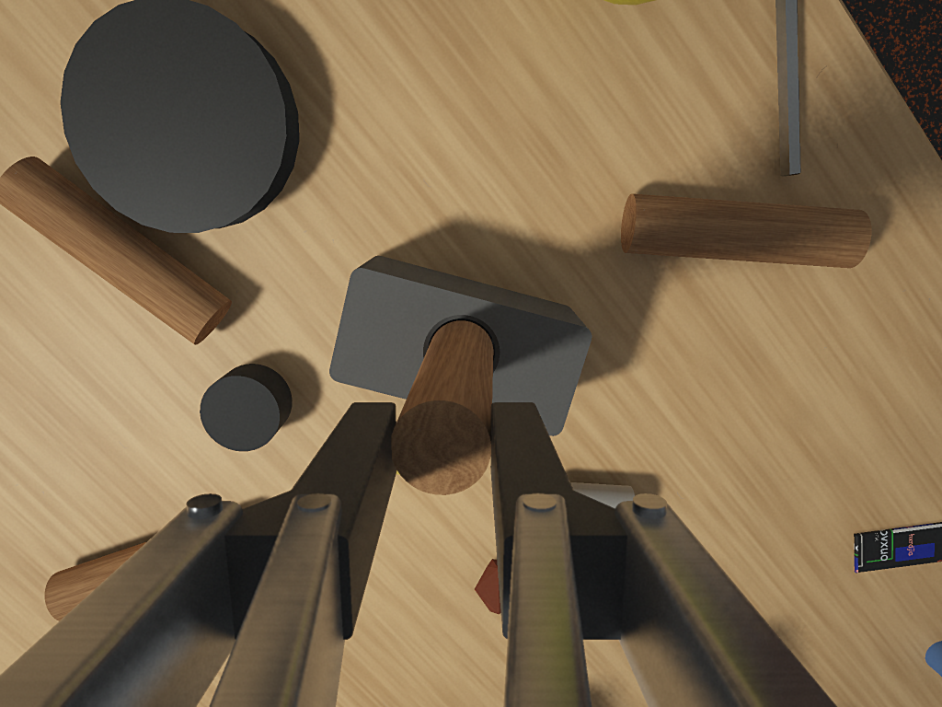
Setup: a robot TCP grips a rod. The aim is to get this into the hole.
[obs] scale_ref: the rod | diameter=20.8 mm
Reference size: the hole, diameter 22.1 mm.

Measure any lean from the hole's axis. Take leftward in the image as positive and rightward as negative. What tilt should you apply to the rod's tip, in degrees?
2°

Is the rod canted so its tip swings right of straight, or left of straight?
Right

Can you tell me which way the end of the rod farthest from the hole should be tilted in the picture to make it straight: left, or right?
Right
